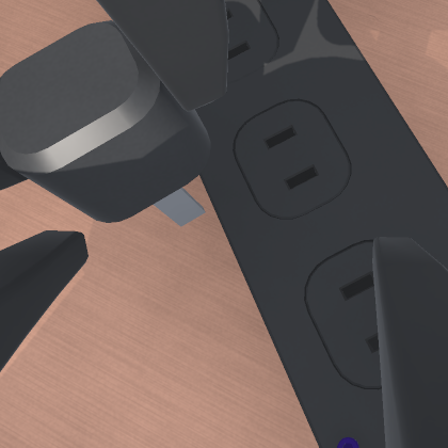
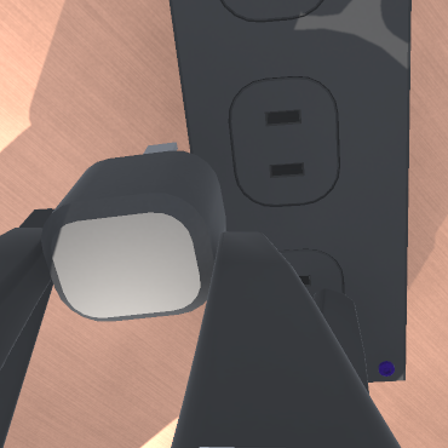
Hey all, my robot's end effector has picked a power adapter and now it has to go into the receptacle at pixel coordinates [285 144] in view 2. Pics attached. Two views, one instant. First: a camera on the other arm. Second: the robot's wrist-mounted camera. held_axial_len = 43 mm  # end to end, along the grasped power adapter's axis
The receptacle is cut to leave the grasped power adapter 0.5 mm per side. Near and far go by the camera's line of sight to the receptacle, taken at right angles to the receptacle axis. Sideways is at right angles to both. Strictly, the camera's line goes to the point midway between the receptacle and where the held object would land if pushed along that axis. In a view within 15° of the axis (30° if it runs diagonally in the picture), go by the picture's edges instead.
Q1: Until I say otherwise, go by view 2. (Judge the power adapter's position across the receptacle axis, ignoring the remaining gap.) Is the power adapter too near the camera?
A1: No

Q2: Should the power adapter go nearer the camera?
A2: Yes
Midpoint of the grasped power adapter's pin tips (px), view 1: [181, 195]
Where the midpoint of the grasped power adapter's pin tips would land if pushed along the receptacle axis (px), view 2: [175, 159]
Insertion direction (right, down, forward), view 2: [0.02, -0.43, 0.90]
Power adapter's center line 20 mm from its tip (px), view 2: [152, 210]
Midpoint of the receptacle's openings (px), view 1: [290, 156]
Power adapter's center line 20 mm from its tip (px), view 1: [137, 154]
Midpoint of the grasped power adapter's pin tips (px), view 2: [169, 173]

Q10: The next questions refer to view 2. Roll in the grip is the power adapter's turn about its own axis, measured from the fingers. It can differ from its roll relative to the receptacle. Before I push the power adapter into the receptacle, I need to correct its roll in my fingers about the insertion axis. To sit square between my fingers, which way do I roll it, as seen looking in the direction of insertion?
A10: Clockwise

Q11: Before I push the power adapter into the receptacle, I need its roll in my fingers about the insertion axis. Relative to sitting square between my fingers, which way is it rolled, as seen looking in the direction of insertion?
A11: Counterclockwise

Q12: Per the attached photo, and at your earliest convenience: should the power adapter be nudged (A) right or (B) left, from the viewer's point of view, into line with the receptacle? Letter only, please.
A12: A
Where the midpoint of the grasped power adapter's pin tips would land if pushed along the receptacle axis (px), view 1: [198, 211]
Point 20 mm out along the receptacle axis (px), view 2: [286, 175]

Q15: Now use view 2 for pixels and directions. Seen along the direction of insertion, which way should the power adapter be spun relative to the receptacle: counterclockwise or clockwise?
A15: It should be spun clockwise.

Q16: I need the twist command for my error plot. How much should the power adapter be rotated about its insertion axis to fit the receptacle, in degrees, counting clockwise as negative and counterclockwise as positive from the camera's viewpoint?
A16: -3°
